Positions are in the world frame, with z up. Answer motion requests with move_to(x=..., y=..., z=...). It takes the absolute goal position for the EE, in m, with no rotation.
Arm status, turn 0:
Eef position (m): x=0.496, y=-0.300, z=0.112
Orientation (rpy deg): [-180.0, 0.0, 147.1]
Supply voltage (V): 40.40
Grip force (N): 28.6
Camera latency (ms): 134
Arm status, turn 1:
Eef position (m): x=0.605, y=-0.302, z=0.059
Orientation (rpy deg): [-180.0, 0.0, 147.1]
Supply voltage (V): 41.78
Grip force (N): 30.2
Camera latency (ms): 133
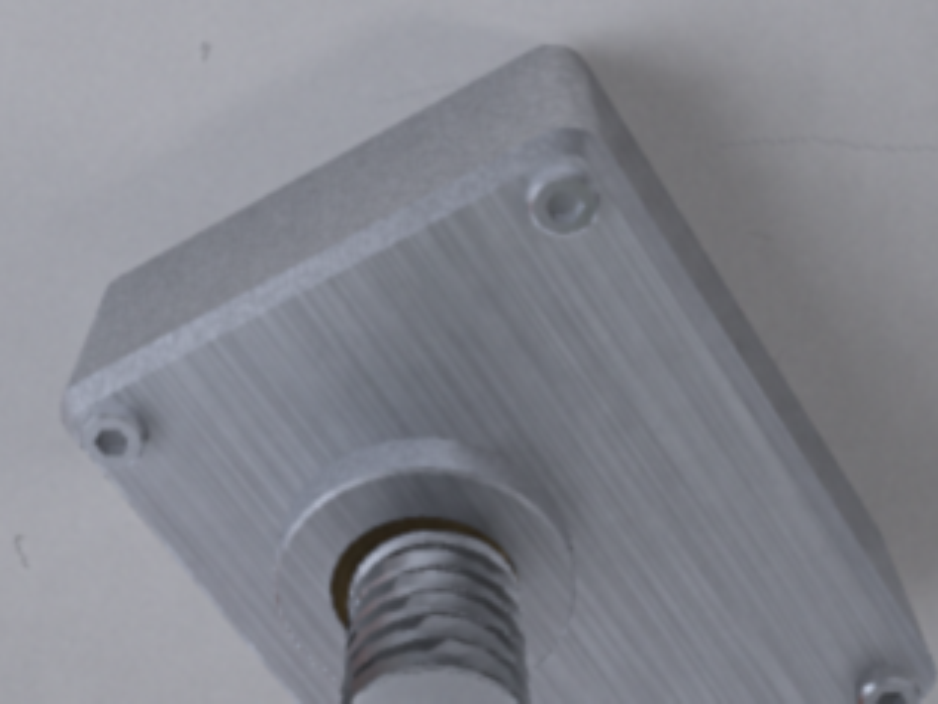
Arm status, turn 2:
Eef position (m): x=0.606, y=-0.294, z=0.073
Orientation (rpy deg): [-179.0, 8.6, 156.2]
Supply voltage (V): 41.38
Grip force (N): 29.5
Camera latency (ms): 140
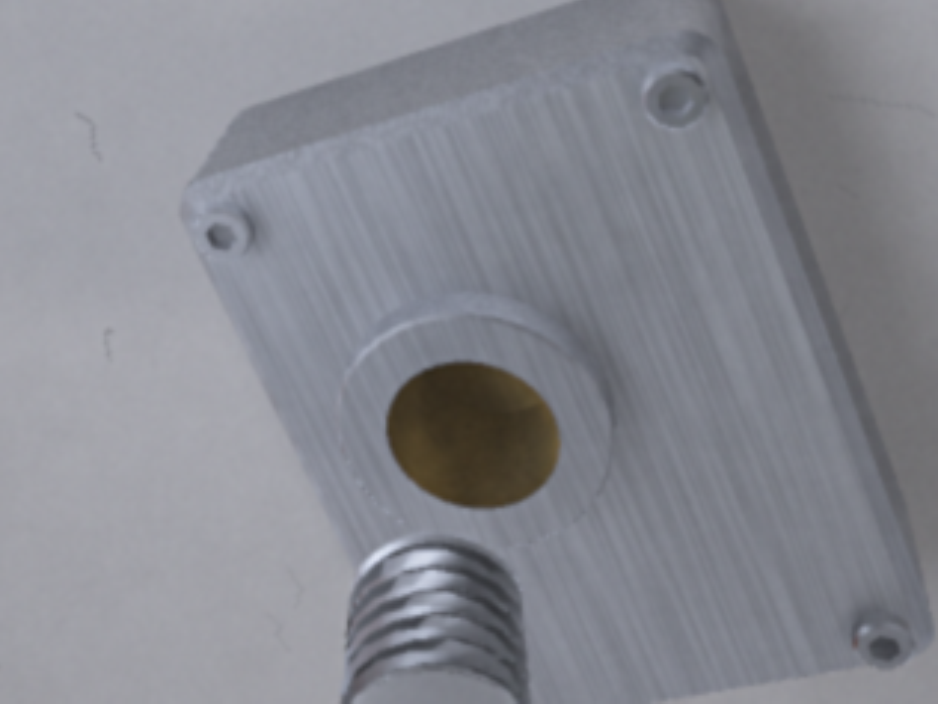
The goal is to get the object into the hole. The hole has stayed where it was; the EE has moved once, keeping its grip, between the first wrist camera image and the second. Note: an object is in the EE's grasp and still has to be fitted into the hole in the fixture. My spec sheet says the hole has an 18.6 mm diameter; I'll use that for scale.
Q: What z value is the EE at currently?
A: 0.073 m
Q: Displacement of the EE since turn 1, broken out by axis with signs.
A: x=0.001, y=0.008, z=0.014
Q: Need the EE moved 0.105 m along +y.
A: move_to(x=0.606, y=-0.189, z=0.073)
